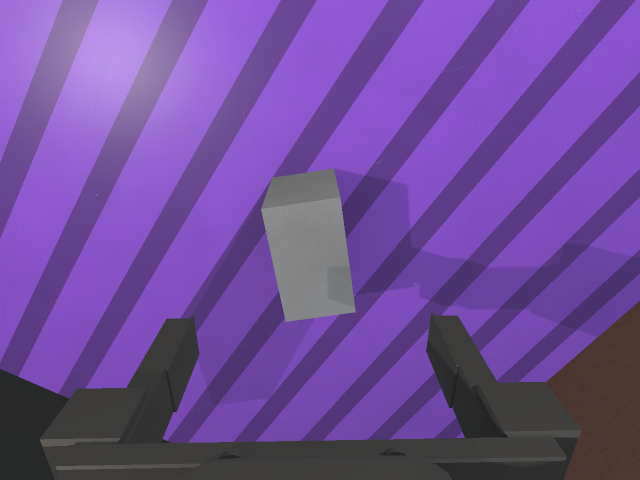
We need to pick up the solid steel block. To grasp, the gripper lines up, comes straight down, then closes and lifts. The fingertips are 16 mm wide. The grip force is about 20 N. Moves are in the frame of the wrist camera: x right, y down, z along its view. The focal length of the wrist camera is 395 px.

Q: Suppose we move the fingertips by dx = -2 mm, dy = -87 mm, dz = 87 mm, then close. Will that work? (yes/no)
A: no

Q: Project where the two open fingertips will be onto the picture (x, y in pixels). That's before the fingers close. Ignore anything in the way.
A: (240, 146) and (383, 145)

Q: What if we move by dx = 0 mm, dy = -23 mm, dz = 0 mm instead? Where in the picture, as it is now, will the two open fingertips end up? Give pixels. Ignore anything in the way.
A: (196, 271) and (428, 269)

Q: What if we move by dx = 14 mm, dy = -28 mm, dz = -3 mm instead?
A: (235, 257) and (471, 255)

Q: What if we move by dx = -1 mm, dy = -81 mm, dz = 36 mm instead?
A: (219, 132) and (403, 131)

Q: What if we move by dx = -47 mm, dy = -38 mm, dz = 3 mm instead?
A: (68, 227) and (295, 225)

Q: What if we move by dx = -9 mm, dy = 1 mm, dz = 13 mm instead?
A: (183, 329) and (395, 326)

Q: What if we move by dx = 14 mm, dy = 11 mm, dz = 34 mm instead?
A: (252, 342) and (439, 340)

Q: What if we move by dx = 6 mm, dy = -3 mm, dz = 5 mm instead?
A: (219, 323) and (442, 321)

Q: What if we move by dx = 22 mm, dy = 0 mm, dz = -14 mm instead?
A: (251, 346) and (507, 342)
